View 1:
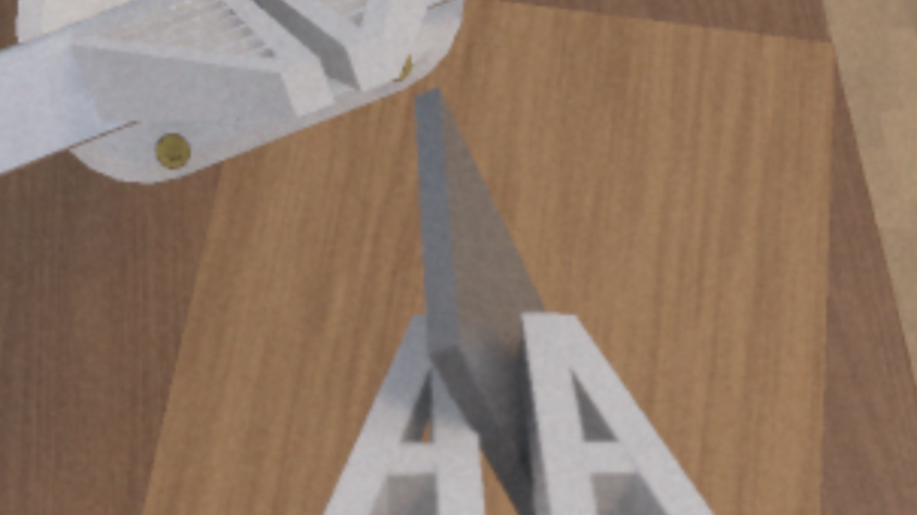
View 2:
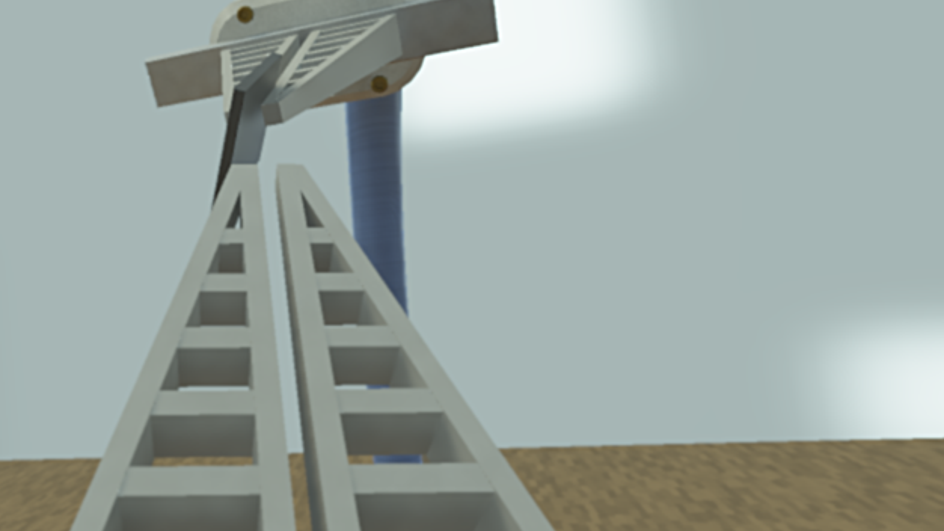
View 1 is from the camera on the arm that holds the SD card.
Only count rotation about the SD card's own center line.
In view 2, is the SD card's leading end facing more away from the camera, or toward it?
toward
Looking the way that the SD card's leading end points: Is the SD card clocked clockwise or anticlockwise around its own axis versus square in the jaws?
anticlockwise
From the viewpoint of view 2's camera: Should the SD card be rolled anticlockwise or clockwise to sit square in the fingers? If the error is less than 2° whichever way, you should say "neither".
anticlockwise
